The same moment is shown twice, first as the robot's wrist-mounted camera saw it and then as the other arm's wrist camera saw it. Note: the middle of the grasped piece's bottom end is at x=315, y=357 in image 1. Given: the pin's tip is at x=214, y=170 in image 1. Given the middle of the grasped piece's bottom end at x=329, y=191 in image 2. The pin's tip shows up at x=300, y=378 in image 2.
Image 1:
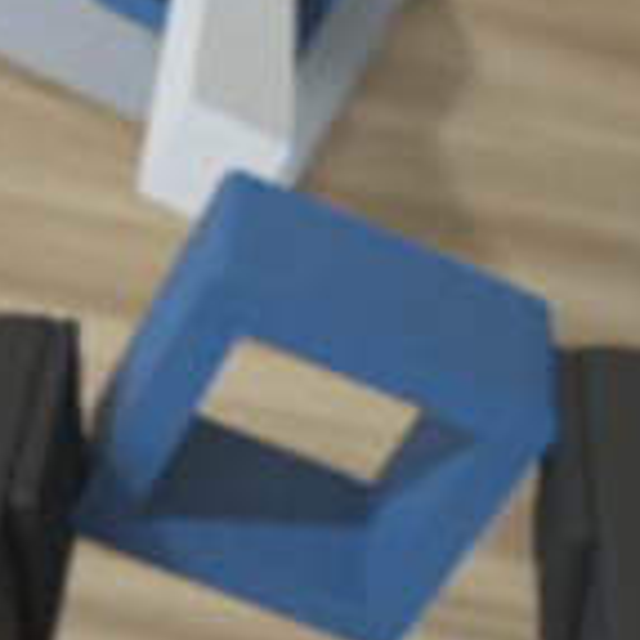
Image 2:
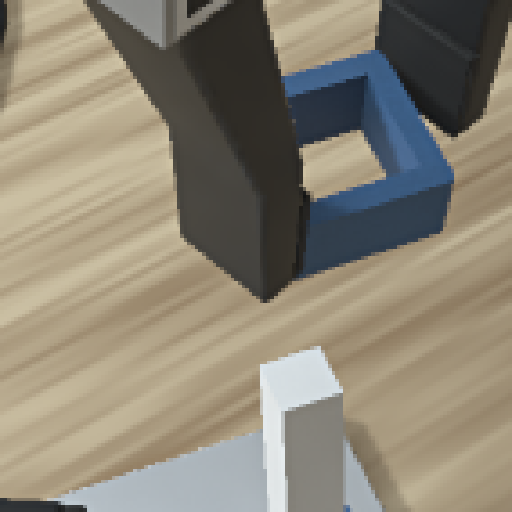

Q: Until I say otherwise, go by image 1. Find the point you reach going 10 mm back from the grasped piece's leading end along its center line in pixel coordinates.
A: x=306, y=467
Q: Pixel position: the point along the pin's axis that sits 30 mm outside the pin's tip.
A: x=193, y=375
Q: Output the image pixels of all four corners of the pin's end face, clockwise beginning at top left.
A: x=189, y=99, x=291, y=148, x=239, y=238, x=138, y=191
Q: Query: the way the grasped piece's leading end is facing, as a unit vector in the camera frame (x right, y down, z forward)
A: [0.05, -0.51, 0.86]
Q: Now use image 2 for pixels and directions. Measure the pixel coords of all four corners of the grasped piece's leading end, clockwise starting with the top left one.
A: x=214, y=151, x=372, y=104, x=446, y=232, x=283, y=286
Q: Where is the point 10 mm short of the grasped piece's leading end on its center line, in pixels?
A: x=335, y=141
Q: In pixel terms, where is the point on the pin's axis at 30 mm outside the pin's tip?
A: x=294, y=223
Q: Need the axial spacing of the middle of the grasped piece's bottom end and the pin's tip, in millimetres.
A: 29.2 mm
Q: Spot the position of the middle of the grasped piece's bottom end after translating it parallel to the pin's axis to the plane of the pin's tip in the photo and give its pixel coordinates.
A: x=332, y=342
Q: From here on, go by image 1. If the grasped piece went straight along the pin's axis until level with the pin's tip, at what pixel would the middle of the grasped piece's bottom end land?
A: x=314, y=160
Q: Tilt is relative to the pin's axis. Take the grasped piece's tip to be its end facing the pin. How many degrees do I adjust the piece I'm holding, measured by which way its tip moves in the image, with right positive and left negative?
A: -3°
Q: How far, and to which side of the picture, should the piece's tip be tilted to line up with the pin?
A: 3° to the left
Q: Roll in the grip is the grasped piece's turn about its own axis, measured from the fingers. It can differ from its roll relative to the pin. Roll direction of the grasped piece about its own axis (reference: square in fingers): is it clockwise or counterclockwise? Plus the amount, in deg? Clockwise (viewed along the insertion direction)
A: Clockwise, 24 deg
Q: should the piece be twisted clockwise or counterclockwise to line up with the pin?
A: clockwise
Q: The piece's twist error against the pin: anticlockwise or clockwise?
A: The twist error is anticlockwise.
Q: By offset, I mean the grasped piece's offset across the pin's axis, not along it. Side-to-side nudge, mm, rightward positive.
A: -7.6 mm
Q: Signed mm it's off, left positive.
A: -7.6 mm
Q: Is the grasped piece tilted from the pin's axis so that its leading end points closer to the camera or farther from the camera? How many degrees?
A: Closer, 9 deg
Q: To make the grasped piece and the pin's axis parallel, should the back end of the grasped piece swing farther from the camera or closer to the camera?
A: Closer
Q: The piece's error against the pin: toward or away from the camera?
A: Toward
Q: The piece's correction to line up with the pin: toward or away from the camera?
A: Away
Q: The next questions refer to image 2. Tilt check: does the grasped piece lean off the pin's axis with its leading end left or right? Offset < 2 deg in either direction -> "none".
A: Left
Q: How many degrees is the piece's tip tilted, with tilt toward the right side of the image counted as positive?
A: -4°
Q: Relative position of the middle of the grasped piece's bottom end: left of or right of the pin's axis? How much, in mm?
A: Right, 4.5 mm
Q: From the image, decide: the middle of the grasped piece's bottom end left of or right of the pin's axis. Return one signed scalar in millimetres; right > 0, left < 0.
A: +4.5
